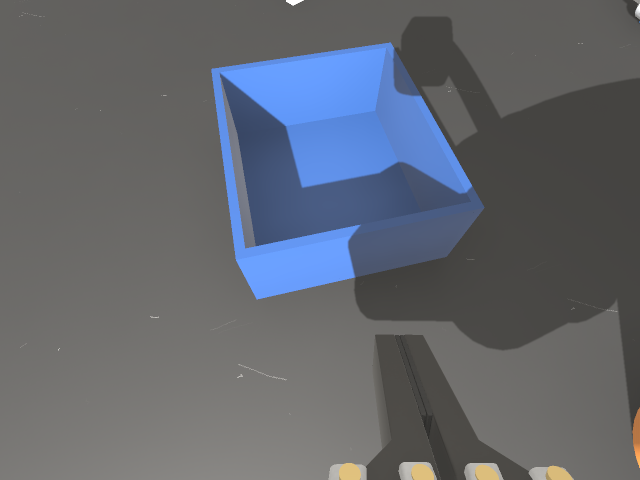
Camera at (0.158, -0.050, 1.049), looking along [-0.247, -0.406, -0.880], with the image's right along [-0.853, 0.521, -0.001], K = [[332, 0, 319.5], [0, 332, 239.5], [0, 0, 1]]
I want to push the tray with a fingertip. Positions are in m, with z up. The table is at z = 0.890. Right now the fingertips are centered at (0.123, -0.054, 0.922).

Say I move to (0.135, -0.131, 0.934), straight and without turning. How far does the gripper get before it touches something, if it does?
About 0.042 m
